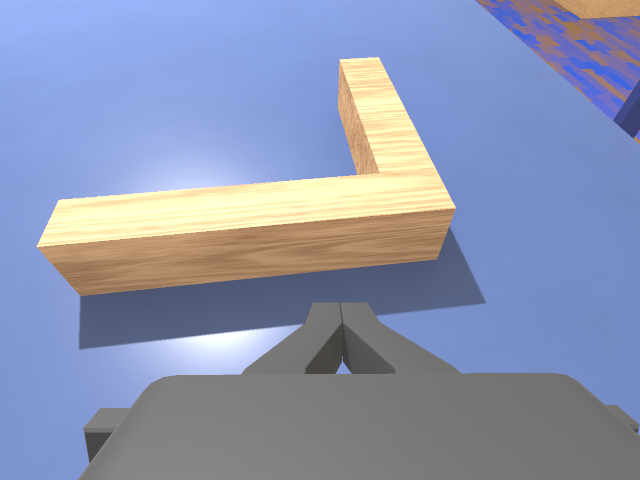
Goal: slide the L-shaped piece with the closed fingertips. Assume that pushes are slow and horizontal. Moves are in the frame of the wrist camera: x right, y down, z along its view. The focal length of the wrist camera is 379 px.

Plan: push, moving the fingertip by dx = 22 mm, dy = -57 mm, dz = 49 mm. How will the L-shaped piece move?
It slides, and turns counterclockwise by about 15° (seen from above).

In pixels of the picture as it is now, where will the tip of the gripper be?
[381, 178]

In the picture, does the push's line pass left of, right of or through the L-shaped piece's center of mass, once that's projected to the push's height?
Right of it

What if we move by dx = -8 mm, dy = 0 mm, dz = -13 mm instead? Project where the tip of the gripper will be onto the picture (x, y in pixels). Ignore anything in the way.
[317, 329]

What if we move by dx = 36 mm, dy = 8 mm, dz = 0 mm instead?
[444, 344]

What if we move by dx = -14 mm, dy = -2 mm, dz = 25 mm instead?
[302, 303]

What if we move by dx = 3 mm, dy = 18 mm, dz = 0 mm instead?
[347, 372]

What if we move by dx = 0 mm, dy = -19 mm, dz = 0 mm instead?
[339, 265]

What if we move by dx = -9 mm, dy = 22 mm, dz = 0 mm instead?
[314, 385]

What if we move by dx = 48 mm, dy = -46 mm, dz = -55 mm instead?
[593, 150]

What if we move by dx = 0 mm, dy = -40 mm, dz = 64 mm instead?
[333, 216]
